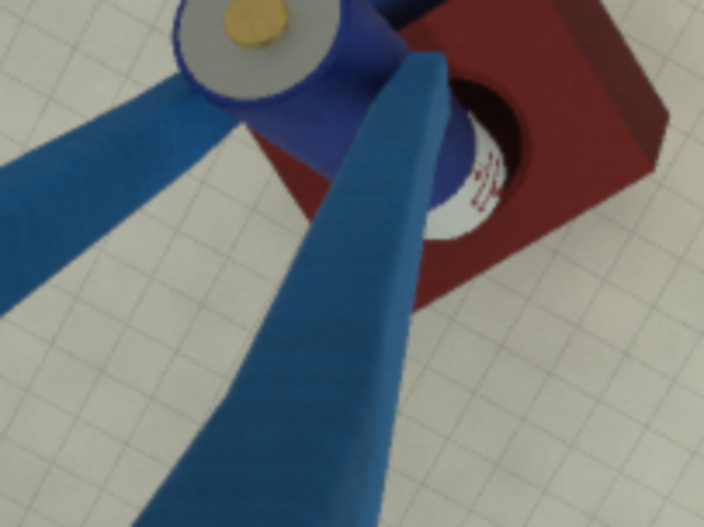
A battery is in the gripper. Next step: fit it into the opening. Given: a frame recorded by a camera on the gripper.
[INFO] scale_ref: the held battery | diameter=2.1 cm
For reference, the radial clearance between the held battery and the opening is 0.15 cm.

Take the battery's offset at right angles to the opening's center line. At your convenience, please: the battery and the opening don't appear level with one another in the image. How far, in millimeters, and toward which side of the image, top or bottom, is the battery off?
Toward the bottom, 3.4 mm
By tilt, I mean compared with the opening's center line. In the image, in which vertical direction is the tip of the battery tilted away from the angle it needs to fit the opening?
Down
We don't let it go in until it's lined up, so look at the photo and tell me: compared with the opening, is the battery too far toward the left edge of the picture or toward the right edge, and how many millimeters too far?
Toward the right edge, 1.0 mm
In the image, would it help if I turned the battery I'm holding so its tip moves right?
No
